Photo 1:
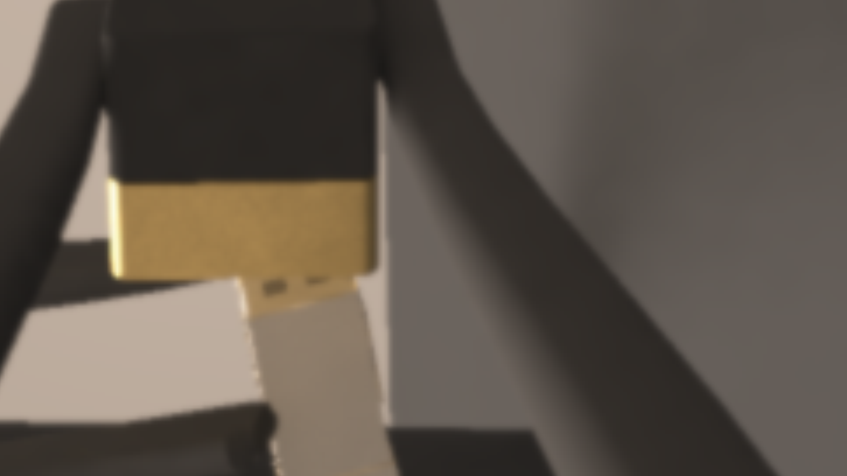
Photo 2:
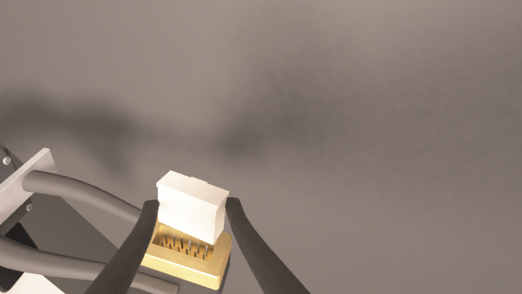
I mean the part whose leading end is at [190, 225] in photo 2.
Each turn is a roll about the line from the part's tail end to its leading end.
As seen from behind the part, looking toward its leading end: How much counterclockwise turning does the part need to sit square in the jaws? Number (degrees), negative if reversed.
30
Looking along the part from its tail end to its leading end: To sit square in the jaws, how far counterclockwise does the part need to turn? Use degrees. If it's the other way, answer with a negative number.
30
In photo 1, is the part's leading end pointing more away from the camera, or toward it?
toward
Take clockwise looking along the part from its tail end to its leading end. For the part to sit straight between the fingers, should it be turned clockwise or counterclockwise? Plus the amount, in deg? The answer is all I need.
counterclockwise, 30°
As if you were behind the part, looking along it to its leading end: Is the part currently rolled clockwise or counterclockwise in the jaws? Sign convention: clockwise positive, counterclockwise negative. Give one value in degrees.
30
